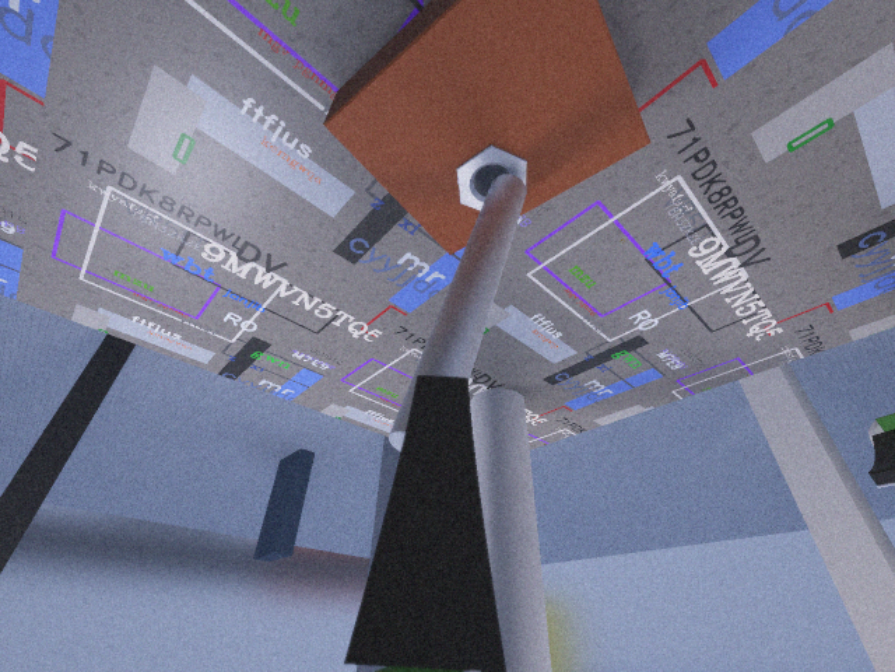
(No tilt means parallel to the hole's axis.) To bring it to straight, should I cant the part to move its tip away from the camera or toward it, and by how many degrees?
Tip toward the camera, 3.1°
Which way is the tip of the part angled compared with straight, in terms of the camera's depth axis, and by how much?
Away from the camera, 3.1°
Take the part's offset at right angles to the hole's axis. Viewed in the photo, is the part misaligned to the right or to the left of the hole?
Right
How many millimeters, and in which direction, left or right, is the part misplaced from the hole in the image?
6.3 mm, right
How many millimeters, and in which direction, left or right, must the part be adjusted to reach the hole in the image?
6.3 mm, left
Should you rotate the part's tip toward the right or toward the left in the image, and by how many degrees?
Toward the left, 15.0°
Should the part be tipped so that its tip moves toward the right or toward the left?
Its tip should move toward the left.
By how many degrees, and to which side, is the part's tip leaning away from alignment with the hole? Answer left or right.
15.0 degrees, right
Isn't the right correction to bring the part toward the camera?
Yes
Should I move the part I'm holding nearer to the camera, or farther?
I should move it nearer.
